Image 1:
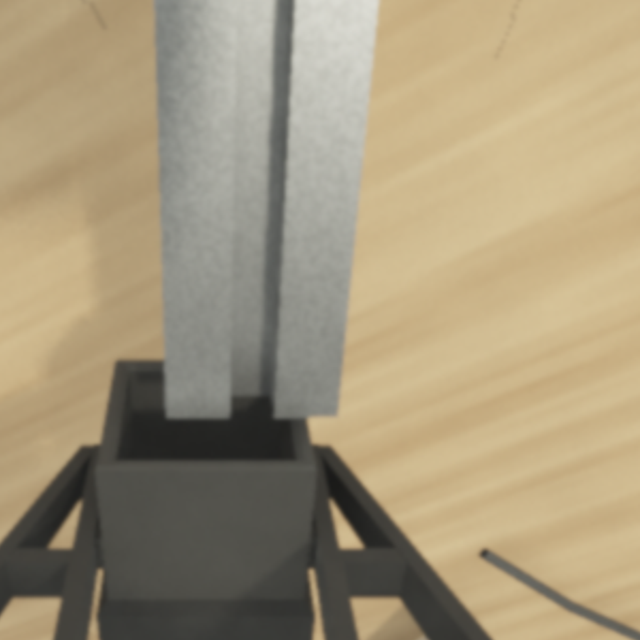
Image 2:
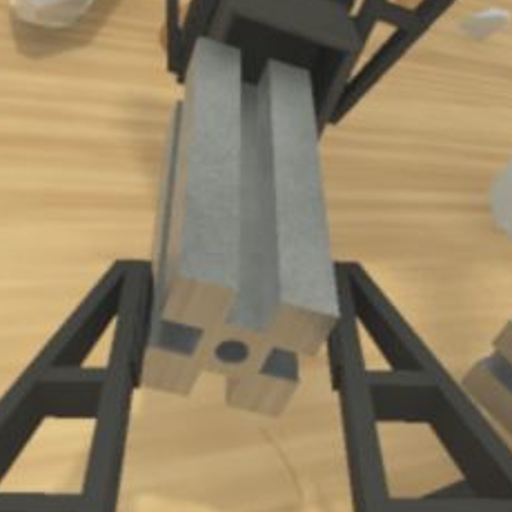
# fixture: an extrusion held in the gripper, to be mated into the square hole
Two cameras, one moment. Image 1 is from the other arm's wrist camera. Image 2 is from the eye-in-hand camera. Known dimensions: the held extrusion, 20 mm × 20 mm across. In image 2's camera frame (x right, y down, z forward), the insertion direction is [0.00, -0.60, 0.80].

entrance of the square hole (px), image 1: (206, 407)
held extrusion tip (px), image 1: (247, 380)
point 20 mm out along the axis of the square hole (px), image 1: (206, 254)
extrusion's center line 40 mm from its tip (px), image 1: (258, 21)
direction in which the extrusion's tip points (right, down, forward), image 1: [0.00, 0.85, 0.53]
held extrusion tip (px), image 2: (235, 103)
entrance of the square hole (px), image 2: (269, 89)
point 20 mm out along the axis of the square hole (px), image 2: (276, 141)
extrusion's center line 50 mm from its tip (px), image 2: (232, 290)
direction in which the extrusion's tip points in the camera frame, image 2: [0.02, -0.66, 0.75]
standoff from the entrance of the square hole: 0.002 m
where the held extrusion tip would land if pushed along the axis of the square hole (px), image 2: (235, 98)
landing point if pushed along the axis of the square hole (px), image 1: (246, 392)
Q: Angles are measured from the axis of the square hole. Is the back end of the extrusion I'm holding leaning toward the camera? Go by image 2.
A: No.
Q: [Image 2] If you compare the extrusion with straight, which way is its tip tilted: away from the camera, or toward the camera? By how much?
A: Toward the camera, 4 degrees
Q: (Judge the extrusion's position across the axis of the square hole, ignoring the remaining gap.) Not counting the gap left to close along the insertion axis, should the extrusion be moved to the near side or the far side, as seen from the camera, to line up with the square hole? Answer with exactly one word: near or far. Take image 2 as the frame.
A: near
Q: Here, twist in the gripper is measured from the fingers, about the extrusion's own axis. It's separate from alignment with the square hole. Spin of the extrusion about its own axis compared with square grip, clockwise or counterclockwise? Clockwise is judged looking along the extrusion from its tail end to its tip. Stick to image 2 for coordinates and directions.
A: clockwise
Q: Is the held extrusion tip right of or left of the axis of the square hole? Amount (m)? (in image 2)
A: left, 0.006 m
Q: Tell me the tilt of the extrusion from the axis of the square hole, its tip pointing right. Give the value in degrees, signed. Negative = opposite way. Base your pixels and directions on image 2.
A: 2
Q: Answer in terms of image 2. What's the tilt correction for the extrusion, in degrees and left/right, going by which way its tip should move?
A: 2° left
